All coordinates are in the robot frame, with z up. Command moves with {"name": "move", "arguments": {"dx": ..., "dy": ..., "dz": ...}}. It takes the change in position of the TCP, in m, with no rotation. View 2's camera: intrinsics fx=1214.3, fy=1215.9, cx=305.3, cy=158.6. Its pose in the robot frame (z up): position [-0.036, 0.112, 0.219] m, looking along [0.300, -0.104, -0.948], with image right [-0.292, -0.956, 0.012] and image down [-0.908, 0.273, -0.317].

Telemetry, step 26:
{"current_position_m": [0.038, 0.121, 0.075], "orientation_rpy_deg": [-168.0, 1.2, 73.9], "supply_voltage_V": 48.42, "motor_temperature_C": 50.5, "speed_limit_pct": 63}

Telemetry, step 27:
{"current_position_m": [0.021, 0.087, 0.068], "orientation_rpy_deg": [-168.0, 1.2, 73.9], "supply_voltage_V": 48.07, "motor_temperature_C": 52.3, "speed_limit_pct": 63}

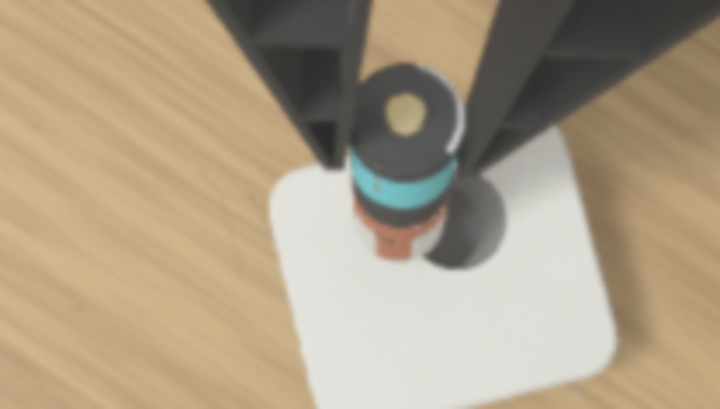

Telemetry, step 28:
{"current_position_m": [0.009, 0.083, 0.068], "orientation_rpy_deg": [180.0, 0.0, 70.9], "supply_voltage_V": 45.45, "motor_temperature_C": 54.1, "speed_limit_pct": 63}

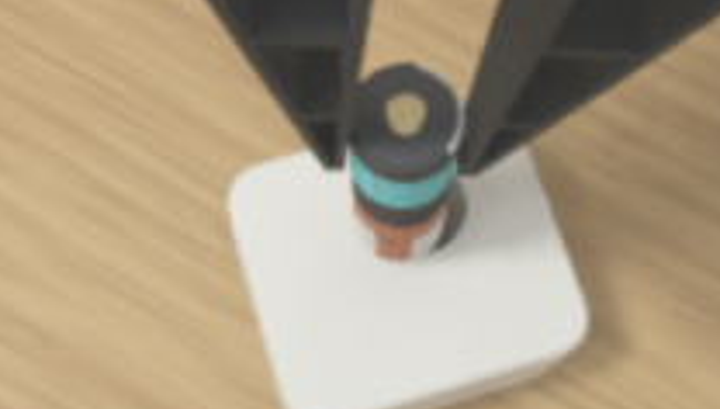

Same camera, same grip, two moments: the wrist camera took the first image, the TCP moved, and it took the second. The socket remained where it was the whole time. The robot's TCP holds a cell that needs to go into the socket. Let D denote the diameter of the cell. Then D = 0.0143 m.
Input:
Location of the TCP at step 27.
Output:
[0.021, 0.087, 0.068]
